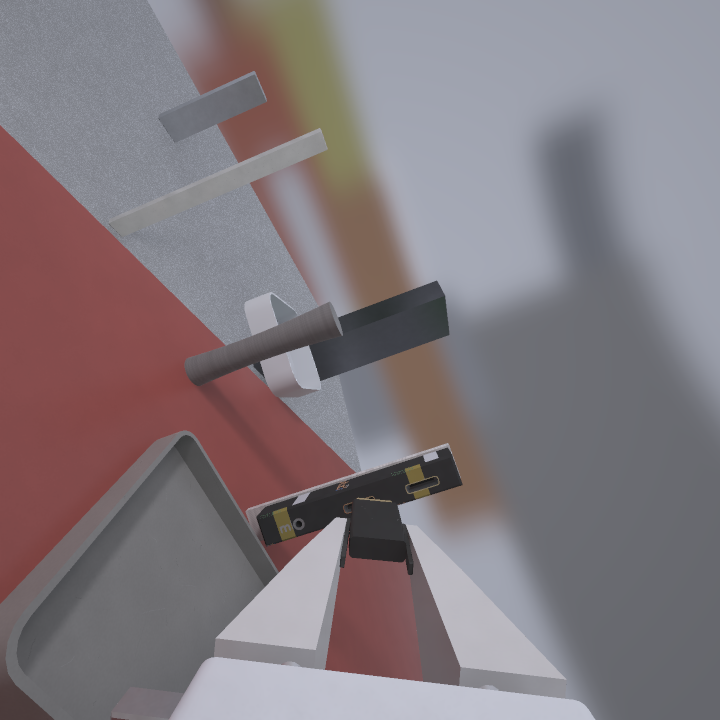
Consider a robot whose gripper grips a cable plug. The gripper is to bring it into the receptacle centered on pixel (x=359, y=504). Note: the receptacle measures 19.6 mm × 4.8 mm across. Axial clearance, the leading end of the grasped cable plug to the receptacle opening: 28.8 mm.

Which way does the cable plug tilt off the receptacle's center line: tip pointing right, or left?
Left

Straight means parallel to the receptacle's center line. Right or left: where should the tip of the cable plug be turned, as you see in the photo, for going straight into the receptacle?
right

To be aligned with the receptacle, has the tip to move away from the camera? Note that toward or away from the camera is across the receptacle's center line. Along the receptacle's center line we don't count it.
Yes

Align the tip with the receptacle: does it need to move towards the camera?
No

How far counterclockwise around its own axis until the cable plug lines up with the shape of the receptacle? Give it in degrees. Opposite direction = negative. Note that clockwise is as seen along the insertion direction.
25

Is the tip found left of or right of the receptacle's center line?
Right

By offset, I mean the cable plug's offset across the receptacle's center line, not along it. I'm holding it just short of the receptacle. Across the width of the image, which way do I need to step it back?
To the left.
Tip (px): (373, 503)
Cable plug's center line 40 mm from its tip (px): (376, 539)
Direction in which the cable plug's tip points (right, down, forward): [0.01, 0.01, 1.00]
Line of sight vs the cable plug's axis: 20°
